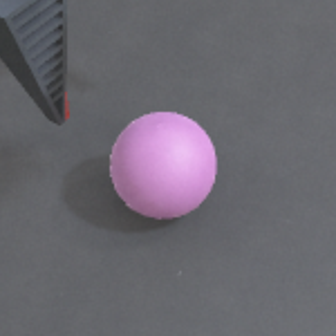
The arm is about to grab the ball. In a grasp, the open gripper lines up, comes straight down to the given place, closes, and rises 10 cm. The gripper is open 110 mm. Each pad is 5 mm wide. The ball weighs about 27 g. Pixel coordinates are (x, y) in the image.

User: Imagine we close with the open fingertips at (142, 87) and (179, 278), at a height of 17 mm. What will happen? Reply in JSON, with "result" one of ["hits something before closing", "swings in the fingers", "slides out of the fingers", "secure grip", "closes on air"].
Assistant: {"result": "secure grip"}
